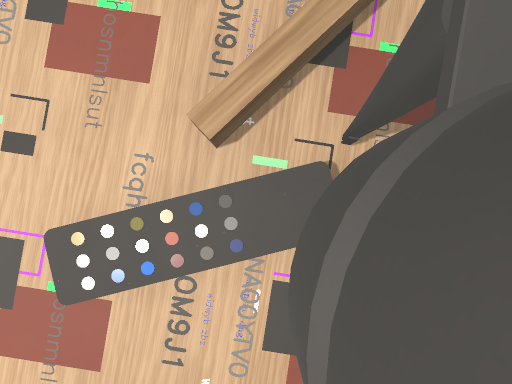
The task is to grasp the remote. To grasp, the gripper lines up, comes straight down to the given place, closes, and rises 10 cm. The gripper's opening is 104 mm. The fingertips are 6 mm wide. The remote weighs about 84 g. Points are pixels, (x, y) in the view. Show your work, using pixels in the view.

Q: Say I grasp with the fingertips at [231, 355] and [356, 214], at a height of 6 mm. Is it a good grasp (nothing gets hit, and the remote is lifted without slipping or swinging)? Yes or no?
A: Way in: clear.
The fingers overlap it by 10 mm from their tips.
They only catch its edge, so the first finger pushes it aside.
Answer: No
